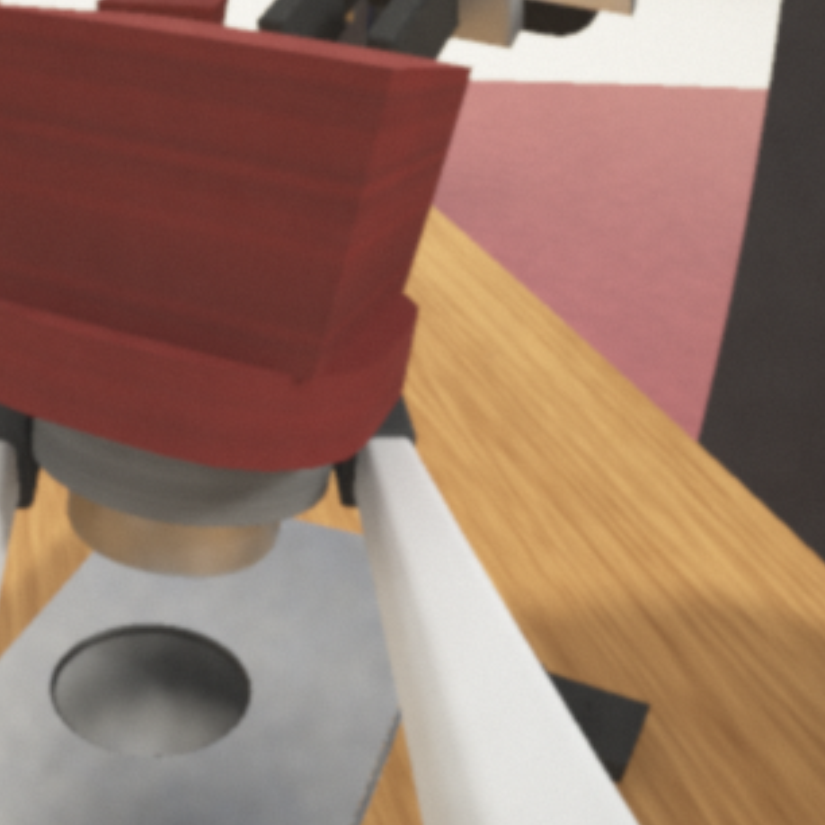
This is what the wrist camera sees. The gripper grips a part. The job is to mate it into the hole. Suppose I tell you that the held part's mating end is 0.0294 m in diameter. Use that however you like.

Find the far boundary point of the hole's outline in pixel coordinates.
[152, 626]

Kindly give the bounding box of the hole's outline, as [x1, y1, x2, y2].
[54, 626, 247, 753]

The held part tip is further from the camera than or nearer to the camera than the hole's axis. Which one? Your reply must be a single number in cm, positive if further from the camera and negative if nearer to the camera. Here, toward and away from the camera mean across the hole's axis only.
-0.23

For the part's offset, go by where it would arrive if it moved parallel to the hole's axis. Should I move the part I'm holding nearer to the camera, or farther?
I should move it farther.

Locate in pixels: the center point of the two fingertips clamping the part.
[186, 408]

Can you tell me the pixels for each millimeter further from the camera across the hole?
4.3

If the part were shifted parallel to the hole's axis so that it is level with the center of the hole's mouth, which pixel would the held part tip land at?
[165, 696]

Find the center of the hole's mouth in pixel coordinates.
[150, 686]

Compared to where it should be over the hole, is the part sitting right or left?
right

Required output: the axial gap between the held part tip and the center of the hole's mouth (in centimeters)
3.22

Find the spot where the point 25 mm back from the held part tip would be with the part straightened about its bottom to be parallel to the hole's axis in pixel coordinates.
[176, 365]

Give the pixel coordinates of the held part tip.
[170, 527]

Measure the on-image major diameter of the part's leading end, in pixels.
202

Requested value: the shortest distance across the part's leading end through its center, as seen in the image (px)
90

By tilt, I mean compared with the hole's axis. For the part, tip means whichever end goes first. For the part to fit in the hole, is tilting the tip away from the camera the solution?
Yes

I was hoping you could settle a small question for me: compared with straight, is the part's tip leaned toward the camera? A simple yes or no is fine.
Yes
